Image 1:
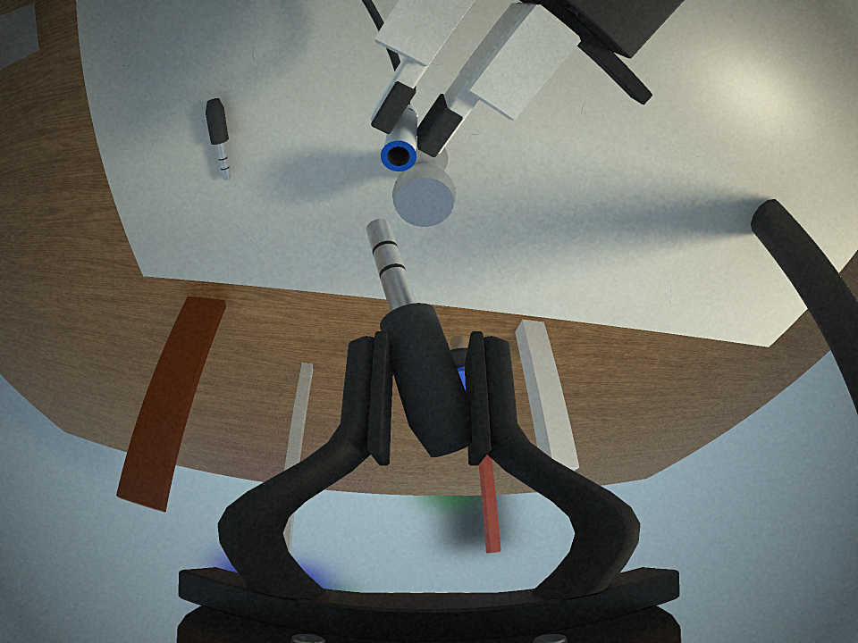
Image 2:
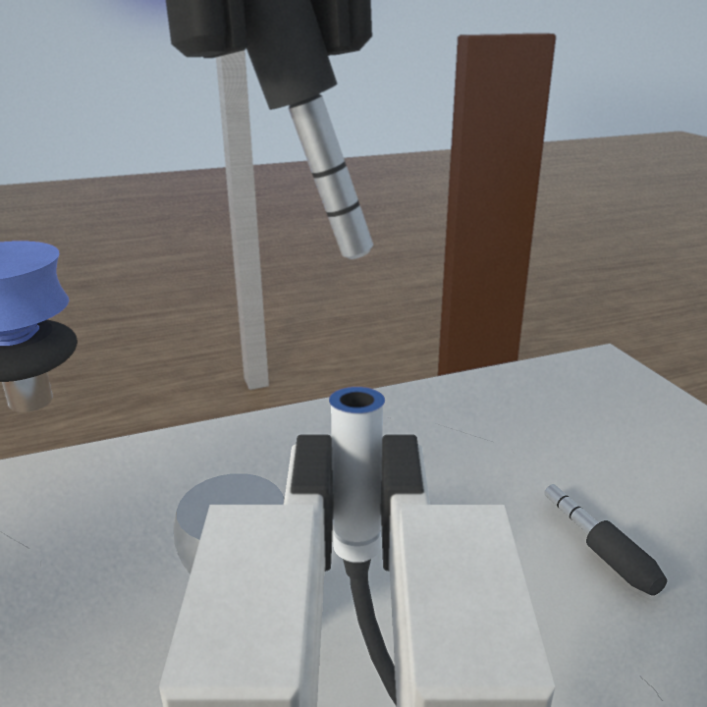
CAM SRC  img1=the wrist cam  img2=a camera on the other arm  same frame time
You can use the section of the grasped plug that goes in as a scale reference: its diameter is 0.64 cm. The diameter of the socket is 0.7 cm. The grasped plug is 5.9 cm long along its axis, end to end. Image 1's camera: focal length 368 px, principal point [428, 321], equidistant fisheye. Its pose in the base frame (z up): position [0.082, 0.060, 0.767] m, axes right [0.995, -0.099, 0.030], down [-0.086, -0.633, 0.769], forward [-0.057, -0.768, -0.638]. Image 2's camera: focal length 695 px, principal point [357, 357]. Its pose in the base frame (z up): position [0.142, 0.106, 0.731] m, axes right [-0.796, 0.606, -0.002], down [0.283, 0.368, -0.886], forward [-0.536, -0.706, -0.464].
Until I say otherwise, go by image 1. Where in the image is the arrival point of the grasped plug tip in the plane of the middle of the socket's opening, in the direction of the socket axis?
[386, 173]
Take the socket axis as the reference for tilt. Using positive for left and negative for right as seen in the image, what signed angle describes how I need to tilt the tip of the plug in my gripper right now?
-18.7°
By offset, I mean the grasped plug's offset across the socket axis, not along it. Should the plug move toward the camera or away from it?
toward
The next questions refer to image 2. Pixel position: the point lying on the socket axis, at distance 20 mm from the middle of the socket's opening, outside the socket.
[357, 304]
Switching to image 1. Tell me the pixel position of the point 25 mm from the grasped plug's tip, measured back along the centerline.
[401, 301]
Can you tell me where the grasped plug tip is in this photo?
[377, 225]
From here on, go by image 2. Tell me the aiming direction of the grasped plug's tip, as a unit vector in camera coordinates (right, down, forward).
[0.32, 0.84, 0.44]
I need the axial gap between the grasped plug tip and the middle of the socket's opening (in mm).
28
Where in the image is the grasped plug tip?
[359, 253]
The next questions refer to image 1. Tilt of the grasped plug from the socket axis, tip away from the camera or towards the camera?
towards
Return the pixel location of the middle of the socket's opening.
[398, 156]
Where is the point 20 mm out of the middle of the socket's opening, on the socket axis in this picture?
[393, 190]
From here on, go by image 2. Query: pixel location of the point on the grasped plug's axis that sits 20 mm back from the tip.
[323, 152]
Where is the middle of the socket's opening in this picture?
[357, 399]
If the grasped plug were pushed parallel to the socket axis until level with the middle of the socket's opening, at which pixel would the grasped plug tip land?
[358, 383]
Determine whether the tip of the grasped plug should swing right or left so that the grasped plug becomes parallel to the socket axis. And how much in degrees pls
18.8° left
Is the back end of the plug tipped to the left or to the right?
left
